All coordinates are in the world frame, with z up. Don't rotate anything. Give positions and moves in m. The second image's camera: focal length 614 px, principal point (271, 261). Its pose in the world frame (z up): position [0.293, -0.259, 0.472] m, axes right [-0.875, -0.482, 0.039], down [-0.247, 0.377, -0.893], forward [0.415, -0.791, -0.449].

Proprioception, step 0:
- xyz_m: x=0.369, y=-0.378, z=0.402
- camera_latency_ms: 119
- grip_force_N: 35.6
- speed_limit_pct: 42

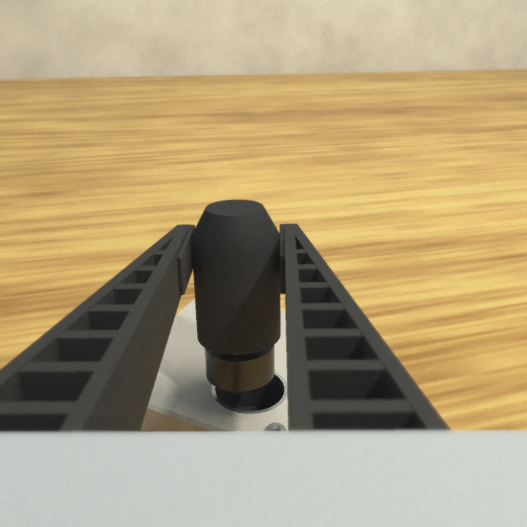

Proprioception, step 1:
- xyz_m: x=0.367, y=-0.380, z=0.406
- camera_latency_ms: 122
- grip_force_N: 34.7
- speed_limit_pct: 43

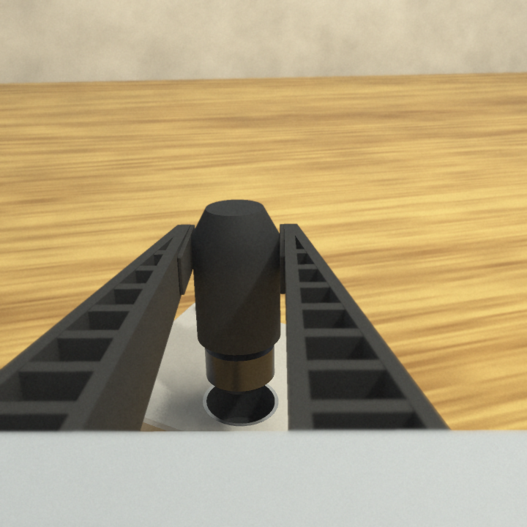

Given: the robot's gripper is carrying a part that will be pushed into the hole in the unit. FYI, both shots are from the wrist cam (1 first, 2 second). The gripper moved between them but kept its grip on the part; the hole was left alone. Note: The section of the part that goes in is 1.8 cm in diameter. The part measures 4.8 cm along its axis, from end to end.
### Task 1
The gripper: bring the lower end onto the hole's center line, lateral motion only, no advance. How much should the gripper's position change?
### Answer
x=0.001, y=-0.001, z=0.000
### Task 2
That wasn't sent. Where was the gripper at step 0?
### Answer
x=0.369, y=-0.378, z=0.402
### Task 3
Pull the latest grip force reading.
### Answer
34.7 N
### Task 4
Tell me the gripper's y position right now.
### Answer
-0.380 m
